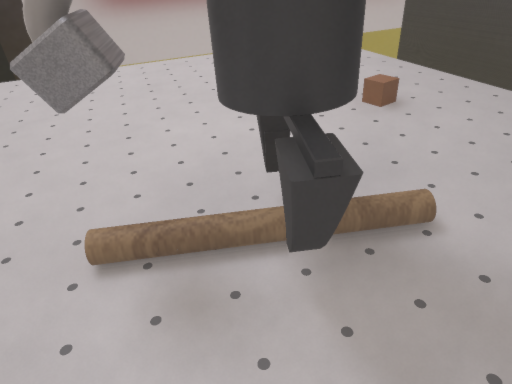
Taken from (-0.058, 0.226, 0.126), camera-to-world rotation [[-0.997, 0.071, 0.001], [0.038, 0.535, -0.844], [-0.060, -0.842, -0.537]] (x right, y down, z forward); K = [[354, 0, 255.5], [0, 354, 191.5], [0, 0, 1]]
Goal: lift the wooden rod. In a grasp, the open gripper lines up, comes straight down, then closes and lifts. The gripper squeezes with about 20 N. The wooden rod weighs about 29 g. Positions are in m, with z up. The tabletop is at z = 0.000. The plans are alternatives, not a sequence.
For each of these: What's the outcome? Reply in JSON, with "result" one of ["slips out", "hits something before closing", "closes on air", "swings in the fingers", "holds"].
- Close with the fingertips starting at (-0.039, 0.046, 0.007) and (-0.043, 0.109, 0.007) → {"result": "holds"}
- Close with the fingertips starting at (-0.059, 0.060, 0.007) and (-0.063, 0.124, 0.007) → {"result": "holds"}
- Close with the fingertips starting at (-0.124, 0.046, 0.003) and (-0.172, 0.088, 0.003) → {"result": "slips out"}
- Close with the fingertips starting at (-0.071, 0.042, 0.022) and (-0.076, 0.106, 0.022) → {"result": "closes on air"}
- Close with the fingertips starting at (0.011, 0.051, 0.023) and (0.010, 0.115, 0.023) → {"result": "closes on air"}
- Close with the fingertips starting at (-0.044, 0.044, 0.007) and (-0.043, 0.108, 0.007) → {"result": "holds"}
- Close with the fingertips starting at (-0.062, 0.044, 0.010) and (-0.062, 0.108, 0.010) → {"result": "holds"}
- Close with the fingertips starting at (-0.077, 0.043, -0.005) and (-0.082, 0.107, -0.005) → {"result": "hits something before closing"}
